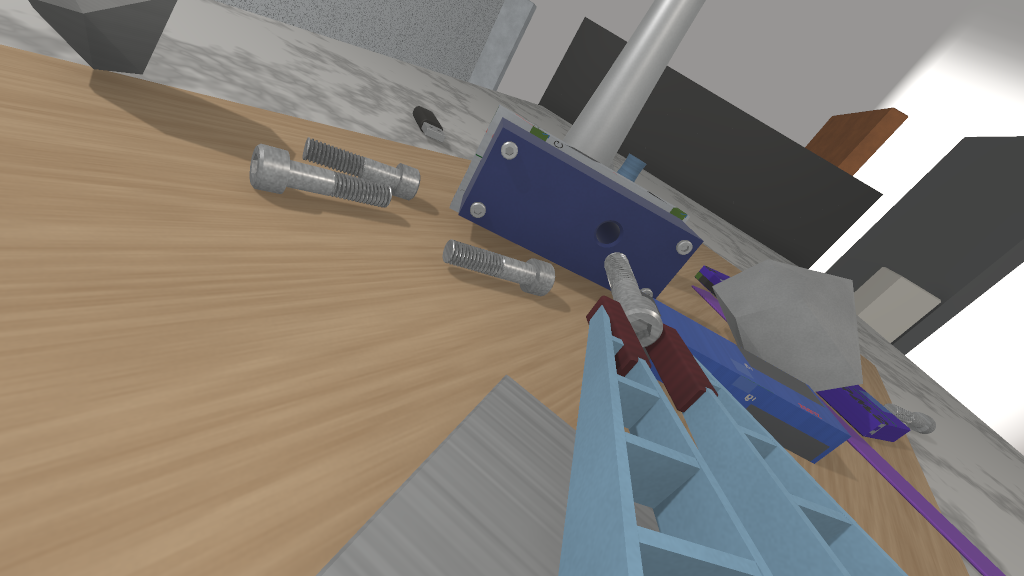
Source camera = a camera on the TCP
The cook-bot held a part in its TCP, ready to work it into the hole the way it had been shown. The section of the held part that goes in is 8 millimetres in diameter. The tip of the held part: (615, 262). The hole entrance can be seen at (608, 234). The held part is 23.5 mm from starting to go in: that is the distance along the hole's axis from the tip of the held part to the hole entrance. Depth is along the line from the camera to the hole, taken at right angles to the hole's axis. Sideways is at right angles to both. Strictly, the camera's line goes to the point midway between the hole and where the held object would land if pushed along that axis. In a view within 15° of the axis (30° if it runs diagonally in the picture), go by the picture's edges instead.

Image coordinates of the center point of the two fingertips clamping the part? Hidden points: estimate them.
(631, 323)
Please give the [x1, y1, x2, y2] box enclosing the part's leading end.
[604, 252, 627, 272]
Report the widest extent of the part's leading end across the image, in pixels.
24 px
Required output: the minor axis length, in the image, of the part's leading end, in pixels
20 px
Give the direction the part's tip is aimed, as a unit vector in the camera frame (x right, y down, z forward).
[0.09, -0.49, 0.87]
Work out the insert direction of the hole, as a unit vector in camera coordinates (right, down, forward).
[-0.01, -0.49, 0.87]
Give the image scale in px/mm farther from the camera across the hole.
2.3
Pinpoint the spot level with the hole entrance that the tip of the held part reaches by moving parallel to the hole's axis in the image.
(601, 235)
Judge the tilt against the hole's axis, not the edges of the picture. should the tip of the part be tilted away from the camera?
no
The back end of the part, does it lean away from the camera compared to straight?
No
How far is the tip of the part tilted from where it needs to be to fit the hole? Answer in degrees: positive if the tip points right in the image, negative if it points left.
+5°
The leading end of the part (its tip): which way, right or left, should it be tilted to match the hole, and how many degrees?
Left, 5°
